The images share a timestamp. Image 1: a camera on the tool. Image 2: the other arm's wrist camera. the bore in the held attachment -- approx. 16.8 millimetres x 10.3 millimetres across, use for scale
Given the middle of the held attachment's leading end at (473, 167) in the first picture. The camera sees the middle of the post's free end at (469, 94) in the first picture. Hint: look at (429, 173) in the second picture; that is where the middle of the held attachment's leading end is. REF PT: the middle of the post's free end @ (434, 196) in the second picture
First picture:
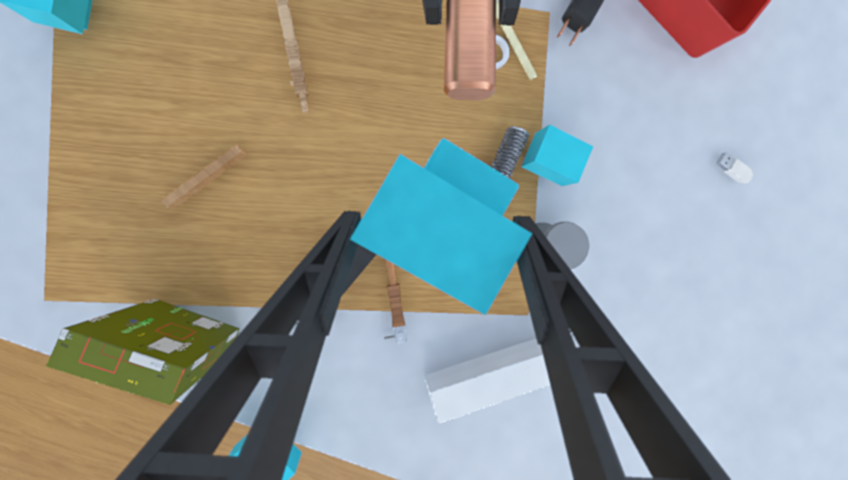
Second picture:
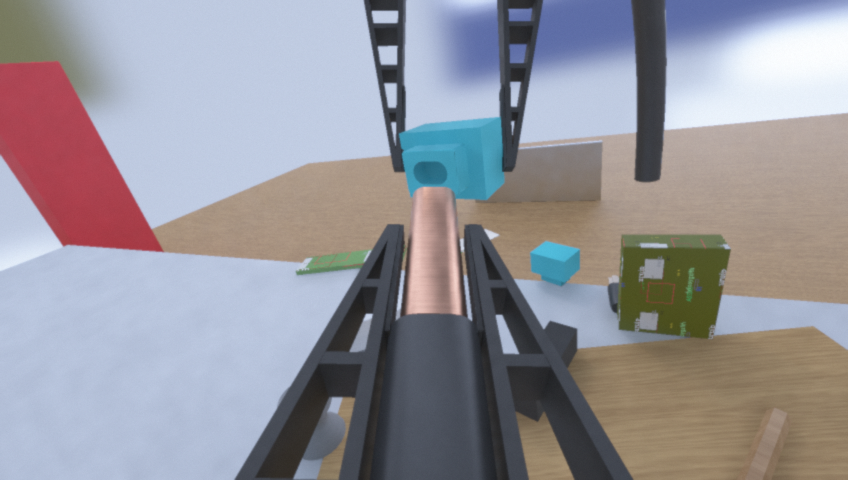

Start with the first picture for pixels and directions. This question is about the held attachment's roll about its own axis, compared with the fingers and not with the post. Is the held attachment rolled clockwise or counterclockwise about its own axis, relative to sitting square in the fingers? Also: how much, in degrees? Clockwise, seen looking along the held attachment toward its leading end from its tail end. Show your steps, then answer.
Across its leading end, its midline runs from (437, 144) to (509, 189)
Square in the fingers, that would run from (436, 146) to (511, 188)
So it's rolled about 9° clockwise
So: 9° clockwise
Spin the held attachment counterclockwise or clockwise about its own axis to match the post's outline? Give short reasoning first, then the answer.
Across its leading end, its midline runs from (437, 144) to (509, 189)
Matched to the post, that would run from (436, 147) to (511, 188)
So it's rolled about 11° clockwise
So: Counterclockwise
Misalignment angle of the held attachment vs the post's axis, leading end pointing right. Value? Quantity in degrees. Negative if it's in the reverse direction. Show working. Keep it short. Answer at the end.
Leading end at (473, 167)
30 mm back along its center line: (424, 252)
If it were straight, that would be at (472, 266)
The difference has a component of 48.0 px left
At about 3.37 px/mm, that's 48.0 / 3.37 = 14.2 mm
Its tail end leans asin(14.2 / 30) = 28° that way, so its leading end points right
So: 28
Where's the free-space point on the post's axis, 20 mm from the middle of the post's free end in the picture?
(468, 155)
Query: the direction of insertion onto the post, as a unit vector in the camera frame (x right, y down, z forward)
[0.04, -0.99, 0.14]
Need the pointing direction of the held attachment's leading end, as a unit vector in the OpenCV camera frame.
[0.50, -0.87, 0.02]
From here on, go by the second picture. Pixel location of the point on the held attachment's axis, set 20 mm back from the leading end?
(450, 160)
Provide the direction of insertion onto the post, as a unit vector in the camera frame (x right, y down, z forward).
[-0.02, 0.57, -0.82]
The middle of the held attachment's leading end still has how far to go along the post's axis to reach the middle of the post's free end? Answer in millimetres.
23.3 mm
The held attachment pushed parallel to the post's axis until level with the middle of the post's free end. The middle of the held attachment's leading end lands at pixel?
(429, 198)
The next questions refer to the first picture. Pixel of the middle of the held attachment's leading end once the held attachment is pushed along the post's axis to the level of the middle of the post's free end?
(475, 95)
